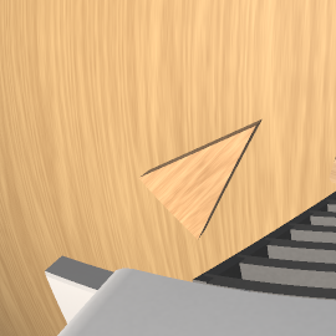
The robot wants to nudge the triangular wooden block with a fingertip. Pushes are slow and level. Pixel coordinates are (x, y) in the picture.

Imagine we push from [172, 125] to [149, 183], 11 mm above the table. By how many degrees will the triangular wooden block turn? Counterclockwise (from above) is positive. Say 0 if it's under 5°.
16

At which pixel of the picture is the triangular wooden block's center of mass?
[197, 180]

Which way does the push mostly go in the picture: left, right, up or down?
down
